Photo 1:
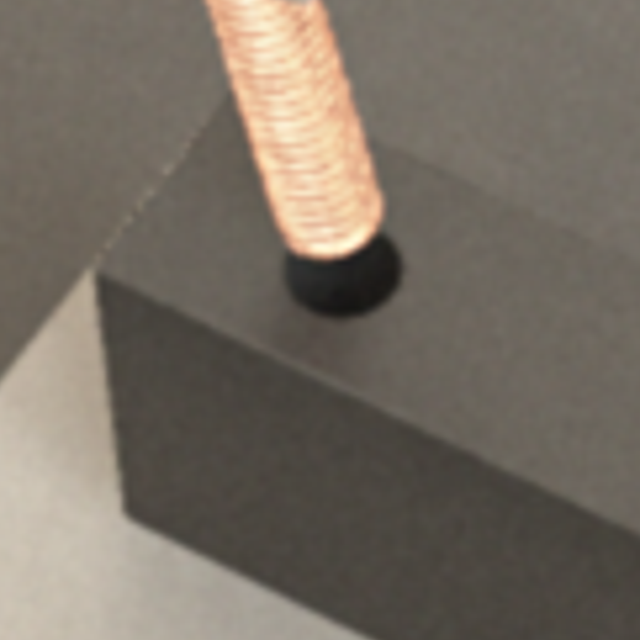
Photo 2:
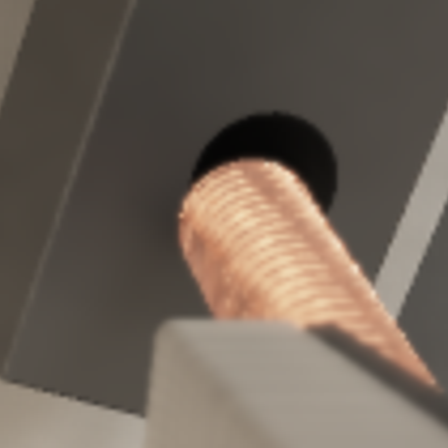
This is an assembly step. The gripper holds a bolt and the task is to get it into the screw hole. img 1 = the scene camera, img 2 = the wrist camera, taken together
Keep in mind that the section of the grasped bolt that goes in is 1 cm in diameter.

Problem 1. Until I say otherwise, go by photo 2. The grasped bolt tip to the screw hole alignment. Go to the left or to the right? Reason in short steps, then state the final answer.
Leading end at [241, 217], screw hole at [263, 184]
Gap along the axis ≈ 4.3 mm
Pushed straight in, it lands at [228, 207]
Its miss has a component of 31.4 px to the left
Scale that way ≈ 12.78 px/mm
Offset = 31.4 / 12.78 = 2.5 mm
Final answer: Right
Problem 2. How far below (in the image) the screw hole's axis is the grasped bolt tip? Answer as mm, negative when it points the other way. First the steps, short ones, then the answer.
Leading end at [241, 217], screw hole at [263, 184]
Gap along the axis ≈ 4.3 mm
Pushed straight in, it lands at [228, 207]
Its miss has a component of 23.0 px toward the bottom of the picture
Scale that way ≈ 12.63 px/mm
Offset = 23.0 / 12.63 = 1.8 mm
Final answer: 1.8
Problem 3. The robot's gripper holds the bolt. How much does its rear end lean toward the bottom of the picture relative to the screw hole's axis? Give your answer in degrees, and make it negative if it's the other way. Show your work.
Leading end at [241, 217]
10 mm back along its center line: [270, 266]
If it were straight, that would be at [275, 244]
The difference has a component of 23.0 px toward the bottom of the picture
At about 13.63 px/mm, that's 23.0 / 13.63 = 1.7 mm
Its rear end leans asin(1.7 / 10) = 10° that way, so its leading end points toward the top of the picture
Final answer: 10
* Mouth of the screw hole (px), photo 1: [343, 269]
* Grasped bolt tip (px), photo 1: [331, 218]
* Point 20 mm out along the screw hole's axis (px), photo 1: [335, 141]
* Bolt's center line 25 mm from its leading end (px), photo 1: [277, 43]
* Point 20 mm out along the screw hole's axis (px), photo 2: [337, 236]
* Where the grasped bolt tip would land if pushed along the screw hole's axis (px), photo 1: [333, 245]
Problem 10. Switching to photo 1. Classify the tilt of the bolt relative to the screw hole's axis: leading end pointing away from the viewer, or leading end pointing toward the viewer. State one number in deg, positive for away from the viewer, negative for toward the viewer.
-4
